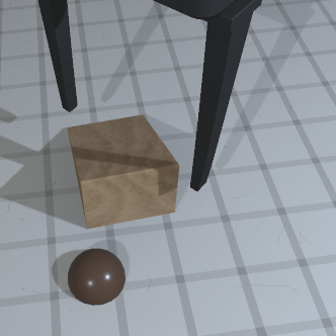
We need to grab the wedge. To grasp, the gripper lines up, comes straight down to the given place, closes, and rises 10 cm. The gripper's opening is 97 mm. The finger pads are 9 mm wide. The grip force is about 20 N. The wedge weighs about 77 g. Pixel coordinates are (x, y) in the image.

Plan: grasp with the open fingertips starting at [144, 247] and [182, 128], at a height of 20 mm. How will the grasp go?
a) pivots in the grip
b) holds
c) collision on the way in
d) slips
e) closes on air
d
